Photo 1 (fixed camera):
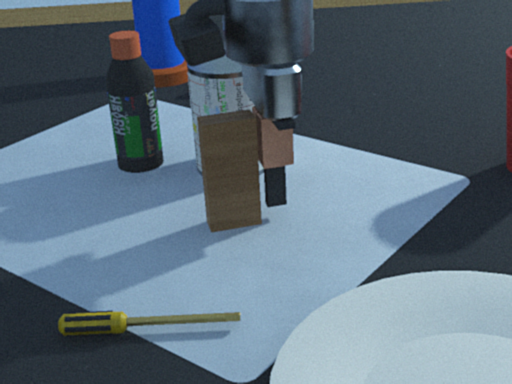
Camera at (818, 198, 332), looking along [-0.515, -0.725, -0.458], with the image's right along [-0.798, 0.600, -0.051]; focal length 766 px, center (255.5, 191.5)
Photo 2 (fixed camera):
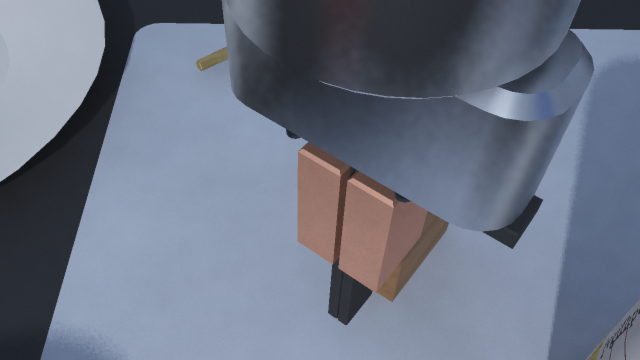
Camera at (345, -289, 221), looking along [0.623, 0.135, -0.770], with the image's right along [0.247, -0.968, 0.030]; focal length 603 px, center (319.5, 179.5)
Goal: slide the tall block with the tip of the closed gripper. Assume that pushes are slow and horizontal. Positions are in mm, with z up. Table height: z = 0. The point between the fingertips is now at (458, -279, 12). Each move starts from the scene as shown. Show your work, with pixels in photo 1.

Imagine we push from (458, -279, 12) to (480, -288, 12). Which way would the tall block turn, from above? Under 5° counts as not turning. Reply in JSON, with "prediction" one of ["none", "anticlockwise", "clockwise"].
Center of mass: (230, 171)
Path: (276, 203) to (250, 208)
The line of the push goes through the center of mass.
That leaves almost no lever to turn it.
Answer: {"prediction": "none"}

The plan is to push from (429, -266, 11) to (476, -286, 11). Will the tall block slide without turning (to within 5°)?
Center of mass: (230, 171)
Path: (310, 198) to (255, 207)
The line of the push goes through the center of mass.
That leaves almost no lever to turn it.
Answer: Yes

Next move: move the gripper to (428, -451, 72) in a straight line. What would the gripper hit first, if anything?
Path of the gripper's tip: (276, 203) to (192, 84)
Height above the table: 12 mm to 72 mm
After 15 mm, a finger hits the tall block at (251, 142).
Answer: The tall block

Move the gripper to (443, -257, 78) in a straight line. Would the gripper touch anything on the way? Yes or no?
Path of the gripper's tip: (276, 203) to (303, 136)
Height above the table: 12 mm to 78 mm
Nothing is in the way.
Answer: No
